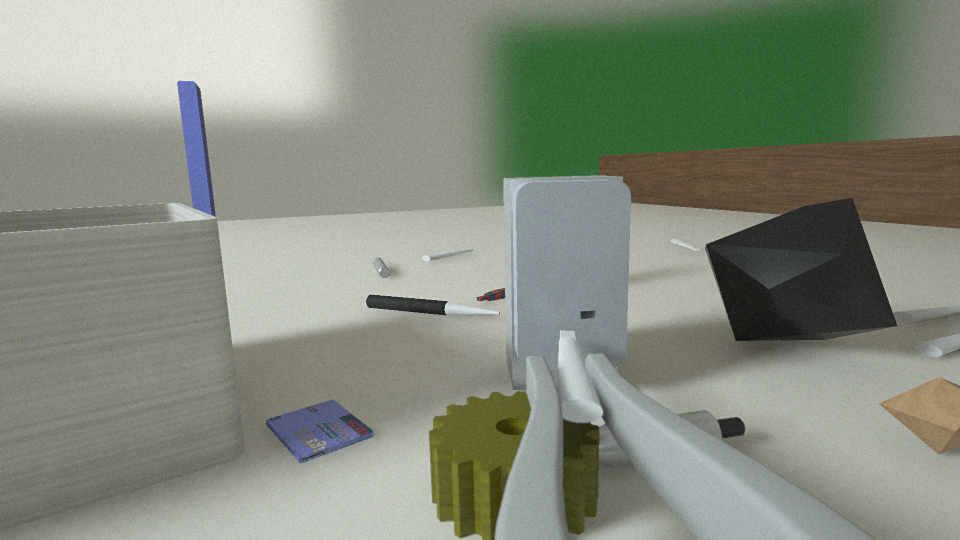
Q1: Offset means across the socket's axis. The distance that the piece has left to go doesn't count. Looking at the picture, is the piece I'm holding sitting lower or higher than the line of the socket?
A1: lower
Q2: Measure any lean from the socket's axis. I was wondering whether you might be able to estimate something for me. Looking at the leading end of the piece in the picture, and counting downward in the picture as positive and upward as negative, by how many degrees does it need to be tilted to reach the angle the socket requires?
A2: -2°
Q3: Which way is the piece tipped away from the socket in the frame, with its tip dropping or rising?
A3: dropping
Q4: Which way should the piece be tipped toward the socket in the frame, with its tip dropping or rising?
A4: rising
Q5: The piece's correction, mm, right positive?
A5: 8.2 mm
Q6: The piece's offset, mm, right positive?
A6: -8.2 mm
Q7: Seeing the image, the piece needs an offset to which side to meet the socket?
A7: The right
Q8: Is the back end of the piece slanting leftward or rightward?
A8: It slants leftward.
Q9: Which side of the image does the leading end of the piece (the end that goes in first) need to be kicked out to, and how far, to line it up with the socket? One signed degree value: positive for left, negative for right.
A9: 8°
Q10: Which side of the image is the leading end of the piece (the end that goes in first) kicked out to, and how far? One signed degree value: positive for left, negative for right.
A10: -8°
